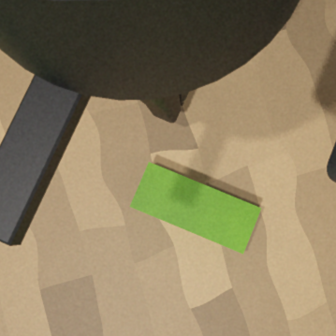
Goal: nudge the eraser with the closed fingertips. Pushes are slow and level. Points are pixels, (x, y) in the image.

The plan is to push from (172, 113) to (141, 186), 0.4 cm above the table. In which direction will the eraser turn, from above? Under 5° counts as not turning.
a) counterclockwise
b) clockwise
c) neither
a

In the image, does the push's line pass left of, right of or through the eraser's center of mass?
Left of it

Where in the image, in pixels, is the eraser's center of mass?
(195, 208)

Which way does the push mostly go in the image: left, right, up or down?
down
